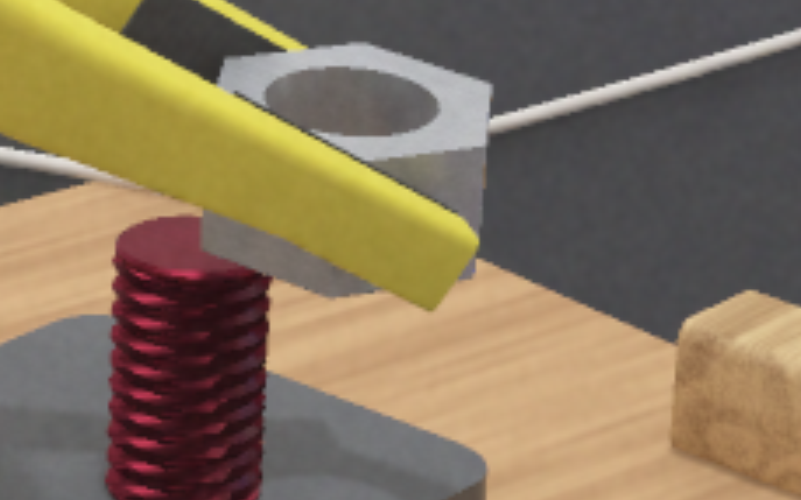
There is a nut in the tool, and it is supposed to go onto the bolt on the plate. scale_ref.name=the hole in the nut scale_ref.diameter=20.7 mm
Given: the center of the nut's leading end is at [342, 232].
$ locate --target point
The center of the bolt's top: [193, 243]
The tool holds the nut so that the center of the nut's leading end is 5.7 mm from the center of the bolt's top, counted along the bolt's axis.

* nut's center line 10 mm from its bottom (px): [347, 155]
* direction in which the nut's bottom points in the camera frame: [-0.03, 0.95, 0.31]
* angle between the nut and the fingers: 59 degrees
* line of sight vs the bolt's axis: 68 degrees
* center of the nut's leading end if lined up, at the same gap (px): [195, 199]
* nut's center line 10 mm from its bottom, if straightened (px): [346, 153]
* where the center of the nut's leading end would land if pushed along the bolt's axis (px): [340, 276]
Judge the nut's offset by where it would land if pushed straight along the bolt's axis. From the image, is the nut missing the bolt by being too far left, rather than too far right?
No
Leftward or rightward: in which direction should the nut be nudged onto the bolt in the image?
Leftward
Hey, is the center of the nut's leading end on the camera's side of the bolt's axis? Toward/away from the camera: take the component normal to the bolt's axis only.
yes
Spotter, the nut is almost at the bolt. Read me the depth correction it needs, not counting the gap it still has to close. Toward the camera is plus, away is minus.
-8 mm
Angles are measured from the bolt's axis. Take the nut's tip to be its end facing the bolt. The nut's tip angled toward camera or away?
away
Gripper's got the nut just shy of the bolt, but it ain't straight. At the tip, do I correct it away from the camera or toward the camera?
Toward
